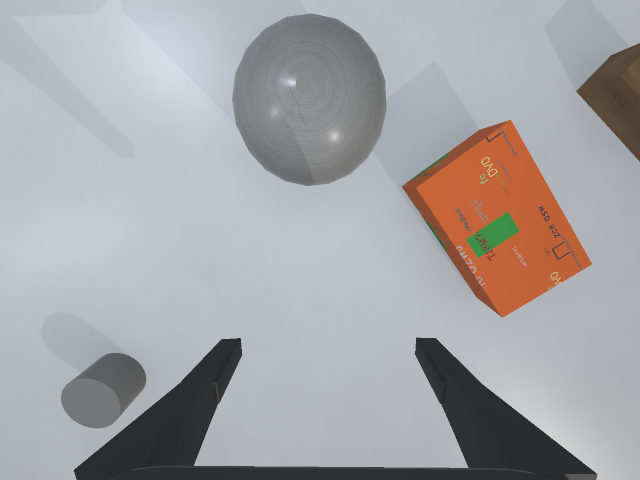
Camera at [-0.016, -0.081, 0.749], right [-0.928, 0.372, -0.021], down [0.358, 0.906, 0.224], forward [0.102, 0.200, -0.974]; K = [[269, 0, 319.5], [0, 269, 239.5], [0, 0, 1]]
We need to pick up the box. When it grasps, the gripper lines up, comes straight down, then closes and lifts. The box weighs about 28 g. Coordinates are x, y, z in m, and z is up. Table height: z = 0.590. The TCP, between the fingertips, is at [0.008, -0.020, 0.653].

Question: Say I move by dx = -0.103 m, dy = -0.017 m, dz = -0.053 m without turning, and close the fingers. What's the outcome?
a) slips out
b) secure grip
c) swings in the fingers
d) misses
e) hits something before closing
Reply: e
